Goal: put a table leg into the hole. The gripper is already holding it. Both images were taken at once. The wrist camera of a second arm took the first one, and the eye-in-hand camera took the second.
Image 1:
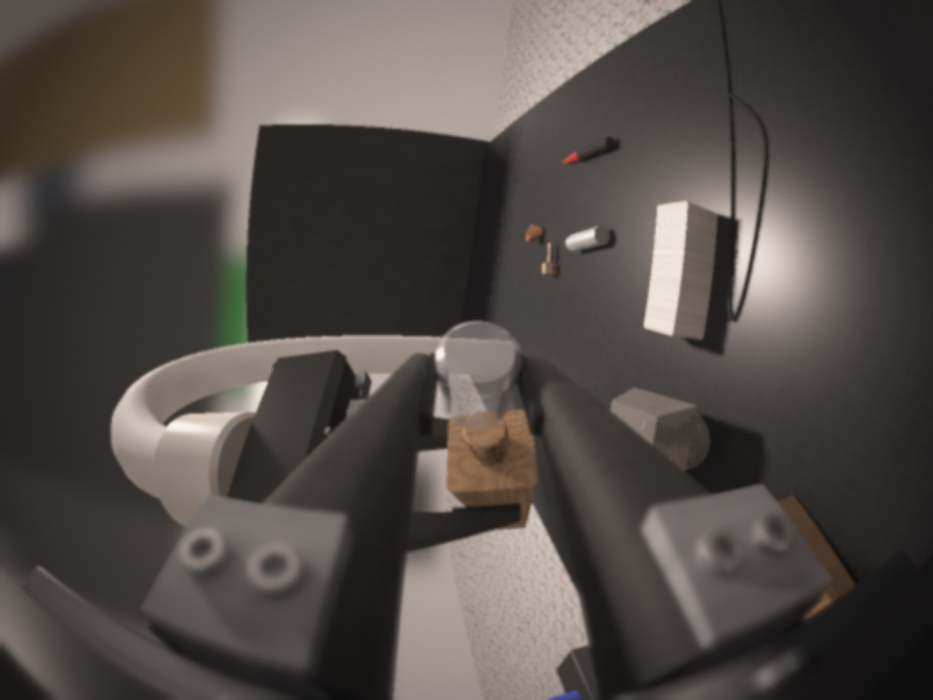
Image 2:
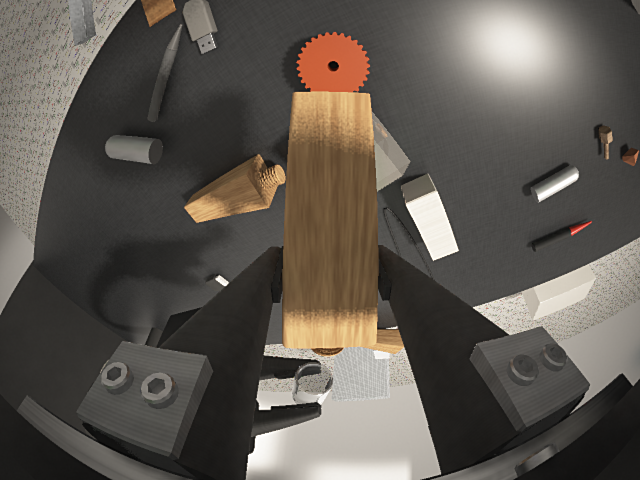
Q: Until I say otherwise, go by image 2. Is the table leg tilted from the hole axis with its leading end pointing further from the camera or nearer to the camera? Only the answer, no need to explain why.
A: nearer
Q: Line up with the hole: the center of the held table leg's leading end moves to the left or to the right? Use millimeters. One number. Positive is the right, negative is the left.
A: -0.1
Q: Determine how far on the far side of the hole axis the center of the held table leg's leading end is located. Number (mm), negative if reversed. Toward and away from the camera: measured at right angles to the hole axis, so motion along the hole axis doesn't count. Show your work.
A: Image 2: leading end at [327, 344], hole at [314, 378]
Image 1: leading end at [484, 428], hole at [475, 397]
Let g be the gap along the axis, d the offset away from image 2's camera, and s the offset to the right in image 2
s ≈ 0.1 mm
In image 2 it looks 16.2 mm out along the axis: 0.44 g + 0.9 d = 16.2
In image 1 it looks 10.4 mm out along the axis: 0.45 g - 0.36 d - 0.82 s = 10.4
Solving: g = 27.1 mm, d = 4.8 mm
Answer: 4.8
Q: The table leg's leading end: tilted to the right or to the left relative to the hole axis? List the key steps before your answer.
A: Leading end at [327, 344]
50 mm back along its center line: [328, 239]
If it were straight, that would be at [357, 256]
The difference has a component of 33.8 px to the left
At about 3.1 px/mm, that's 33.8 / 3.1 = 10.9 mm
Its tail end leans asin(10.9 / 50) = 13° that way, so its leading end points to the right
Answer: right
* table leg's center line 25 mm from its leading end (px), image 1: [493, 459]
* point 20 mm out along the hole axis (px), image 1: [472, 424]
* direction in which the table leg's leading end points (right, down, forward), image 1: [-0.17, -0.68, -0.71]
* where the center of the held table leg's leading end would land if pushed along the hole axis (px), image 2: [317, 370]
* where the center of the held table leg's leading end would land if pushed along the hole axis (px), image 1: [490, 393]
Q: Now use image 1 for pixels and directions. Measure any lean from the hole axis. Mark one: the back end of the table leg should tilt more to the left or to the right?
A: left
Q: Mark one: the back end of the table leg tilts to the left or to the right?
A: right
